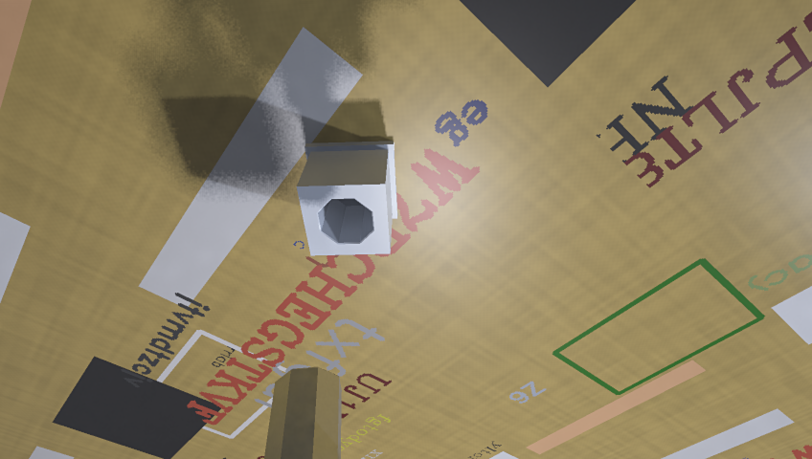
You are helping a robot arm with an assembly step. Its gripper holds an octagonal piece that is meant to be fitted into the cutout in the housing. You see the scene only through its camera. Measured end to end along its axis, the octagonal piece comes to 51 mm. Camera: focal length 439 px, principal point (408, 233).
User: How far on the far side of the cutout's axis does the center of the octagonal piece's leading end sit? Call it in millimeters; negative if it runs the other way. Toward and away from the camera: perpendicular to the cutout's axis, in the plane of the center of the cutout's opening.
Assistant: 17.1
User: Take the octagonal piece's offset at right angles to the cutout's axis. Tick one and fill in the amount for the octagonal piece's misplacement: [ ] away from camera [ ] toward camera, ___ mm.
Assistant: Away from camera, 17.1 mm
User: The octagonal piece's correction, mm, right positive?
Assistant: 0.9 mm
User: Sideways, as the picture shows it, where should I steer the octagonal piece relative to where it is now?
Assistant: Further right
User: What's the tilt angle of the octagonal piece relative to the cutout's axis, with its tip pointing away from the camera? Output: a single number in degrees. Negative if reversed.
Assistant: -2
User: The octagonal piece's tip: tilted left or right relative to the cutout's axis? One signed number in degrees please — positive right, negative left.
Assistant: -7
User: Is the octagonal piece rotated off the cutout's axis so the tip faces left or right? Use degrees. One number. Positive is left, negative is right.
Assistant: 7
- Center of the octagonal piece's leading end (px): (309, 383)
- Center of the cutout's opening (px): (345, 222)
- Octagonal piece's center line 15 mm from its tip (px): (305, 439)
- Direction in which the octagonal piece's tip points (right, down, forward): [-0.10, -0.64, 0.76]
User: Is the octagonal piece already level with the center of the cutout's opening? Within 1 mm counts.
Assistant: No
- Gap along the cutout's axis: 52.5 mm
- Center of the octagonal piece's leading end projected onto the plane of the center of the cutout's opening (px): (335, 258)
